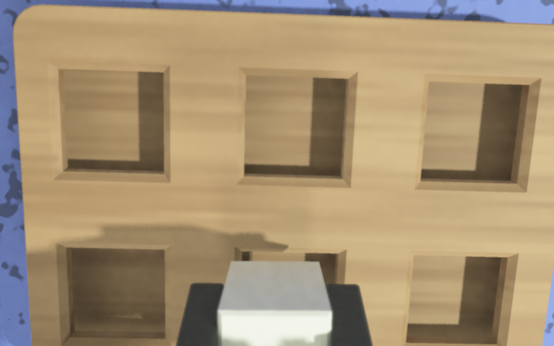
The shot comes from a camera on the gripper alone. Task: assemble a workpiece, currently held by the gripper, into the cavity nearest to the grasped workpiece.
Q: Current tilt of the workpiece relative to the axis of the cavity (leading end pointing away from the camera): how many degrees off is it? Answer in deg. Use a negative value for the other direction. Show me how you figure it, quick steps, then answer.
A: If it were straight, the workpiece would be seen about 25° from end-on
It's seen about 22° from end-on
Its tail end leans 25 - 22 = 3° closer to the camera, so its leading end points farther from the camera
So: +3
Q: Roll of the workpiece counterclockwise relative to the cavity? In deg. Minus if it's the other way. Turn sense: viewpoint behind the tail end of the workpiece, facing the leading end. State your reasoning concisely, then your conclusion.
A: Across its leading end, its midline runs from (234, 301) to (314, 302)
Matched to the cavity, that would run from (234, 300) to (314, 303)
So it's rolled about 1° counterclockwise
So: +1
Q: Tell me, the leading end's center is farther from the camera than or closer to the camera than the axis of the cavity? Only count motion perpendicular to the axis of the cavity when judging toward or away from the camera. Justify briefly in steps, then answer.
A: Leading end at (274, 302), cavity at (288, 300)
Gap along the axis ≈ 9.1 mm
Pushed straight in, it lands at (273, 288)
Its miss has a component of 13.7 px closer to the camera
Scale that way ≈ 3.3 px/mm
Offset = 13.7 / 3.3 = 4.2 mm
So: closer
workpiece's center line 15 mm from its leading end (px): (274, 326)
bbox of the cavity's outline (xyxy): [239, 253, 339, 345]
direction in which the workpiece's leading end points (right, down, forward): [0.00, -0.15, 0.99]
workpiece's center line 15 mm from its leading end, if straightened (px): (276, 329)
